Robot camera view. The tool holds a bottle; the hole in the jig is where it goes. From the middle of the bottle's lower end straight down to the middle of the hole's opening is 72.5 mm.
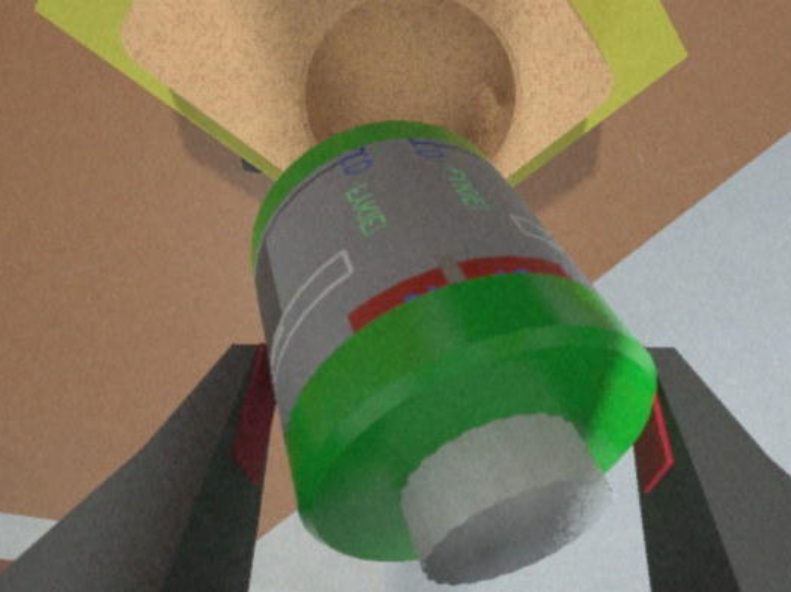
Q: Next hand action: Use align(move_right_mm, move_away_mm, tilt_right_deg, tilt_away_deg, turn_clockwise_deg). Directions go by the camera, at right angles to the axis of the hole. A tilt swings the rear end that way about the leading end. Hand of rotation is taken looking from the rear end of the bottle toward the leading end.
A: align(9.1, 4.9, -16, 5, 0)
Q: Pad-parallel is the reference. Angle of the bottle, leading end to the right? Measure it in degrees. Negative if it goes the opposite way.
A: -20
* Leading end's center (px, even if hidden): (384, 248)
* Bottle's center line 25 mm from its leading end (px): (414, 311)
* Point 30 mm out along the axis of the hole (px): (414, 165)
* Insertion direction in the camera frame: [-0.05, -0.81, 0.59]
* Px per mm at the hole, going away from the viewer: 2.8
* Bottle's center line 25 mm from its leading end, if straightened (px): (385, 322)
